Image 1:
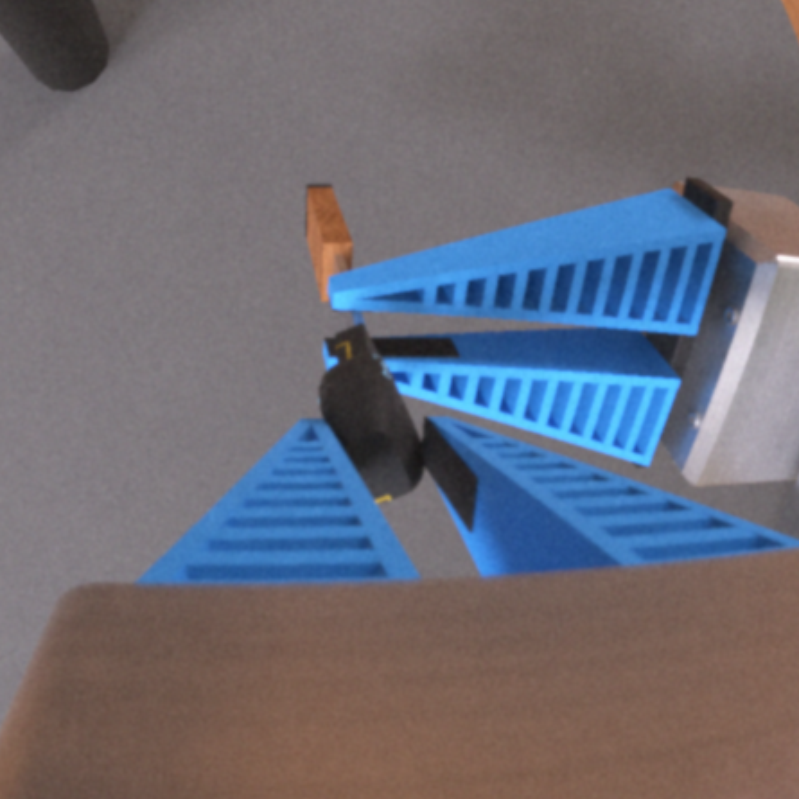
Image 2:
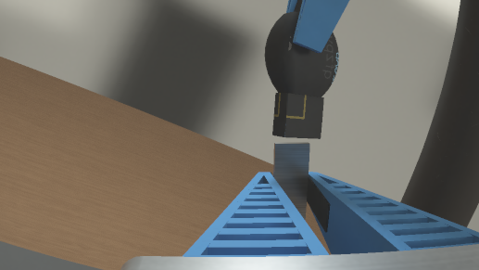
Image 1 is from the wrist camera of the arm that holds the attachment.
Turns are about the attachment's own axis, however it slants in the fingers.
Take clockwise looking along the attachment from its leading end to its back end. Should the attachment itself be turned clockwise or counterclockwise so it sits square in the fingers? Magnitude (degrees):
27° counterclockwise
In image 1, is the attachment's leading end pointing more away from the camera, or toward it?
Away
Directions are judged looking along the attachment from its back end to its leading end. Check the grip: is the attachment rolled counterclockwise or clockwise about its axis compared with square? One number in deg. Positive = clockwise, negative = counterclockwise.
-27
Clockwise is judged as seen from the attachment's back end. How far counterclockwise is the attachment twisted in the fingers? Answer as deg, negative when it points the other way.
27
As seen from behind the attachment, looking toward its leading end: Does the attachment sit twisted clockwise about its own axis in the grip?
No
